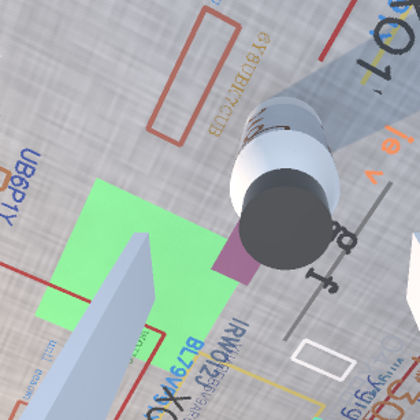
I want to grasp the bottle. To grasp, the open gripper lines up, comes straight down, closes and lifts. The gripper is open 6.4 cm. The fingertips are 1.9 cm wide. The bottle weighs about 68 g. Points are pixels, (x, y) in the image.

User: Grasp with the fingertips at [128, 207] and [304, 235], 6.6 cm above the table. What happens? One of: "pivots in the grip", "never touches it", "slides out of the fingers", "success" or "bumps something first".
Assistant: bumps something first
